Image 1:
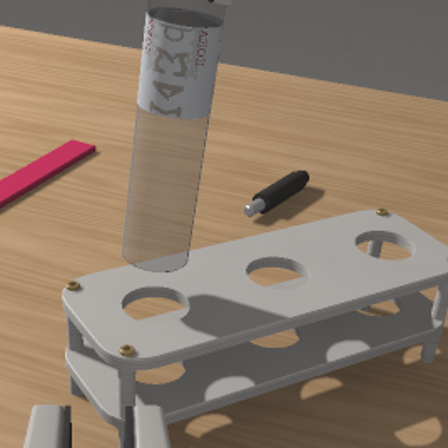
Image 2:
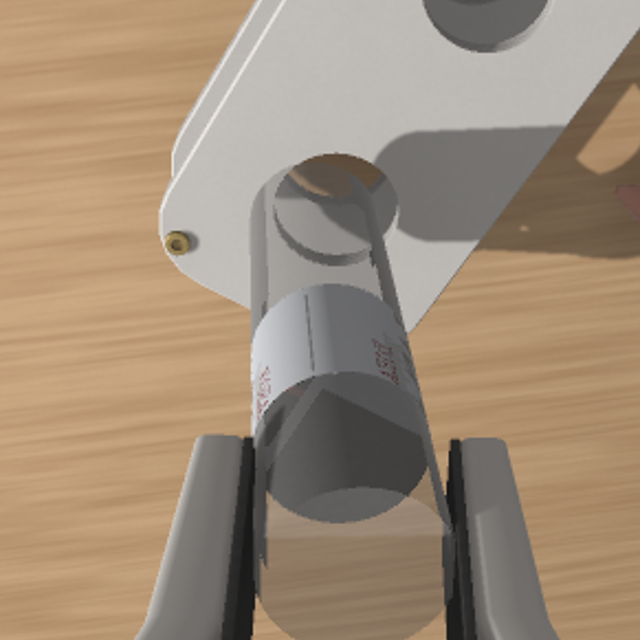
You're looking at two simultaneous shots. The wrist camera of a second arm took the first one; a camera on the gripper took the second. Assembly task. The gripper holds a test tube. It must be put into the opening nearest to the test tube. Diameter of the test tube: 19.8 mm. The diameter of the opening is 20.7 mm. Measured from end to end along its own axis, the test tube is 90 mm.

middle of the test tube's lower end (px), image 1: (154, 258)
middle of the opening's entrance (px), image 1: (155, 304)
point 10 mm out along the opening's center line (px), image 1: (156, 275)
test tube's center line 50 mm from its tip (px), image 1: (176, 88)
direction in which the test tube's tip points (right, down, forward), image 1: [-0.14, 0.81, 0.57]
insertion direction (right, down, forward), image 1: [-0.05, 0.78, 0.62]
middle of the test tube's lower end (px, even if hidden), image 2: (314, 220)
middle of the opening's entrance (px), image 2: (336, 211)
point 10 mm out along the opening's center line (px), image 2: (337, 240)
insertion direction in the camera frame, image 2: [-0.11, -0.59, 0.80]
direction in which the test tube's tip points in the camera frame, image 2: [-0.16, -0.51, 0.85]
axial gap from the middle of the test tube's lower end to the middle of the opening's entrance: 12.4 mm
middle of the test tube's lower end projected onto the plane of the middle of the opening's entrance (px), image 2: (314, 185)
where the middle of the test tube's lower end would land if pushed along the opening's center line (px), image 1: (153, 294)
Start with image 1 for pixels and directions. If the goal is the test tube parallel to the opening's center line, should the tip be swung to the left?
no
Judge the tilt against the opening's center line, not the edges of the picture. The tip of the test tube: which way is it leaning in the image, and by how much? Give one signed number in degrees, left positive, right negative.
5°
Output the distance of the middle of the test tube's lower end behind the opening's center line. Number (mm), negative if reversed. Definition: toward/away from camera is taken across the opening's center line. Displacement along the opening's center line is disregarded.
+5.8
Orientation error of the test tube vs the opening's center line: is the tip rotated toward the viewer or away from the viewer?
toward
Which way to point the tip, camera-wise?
Away from the camera.
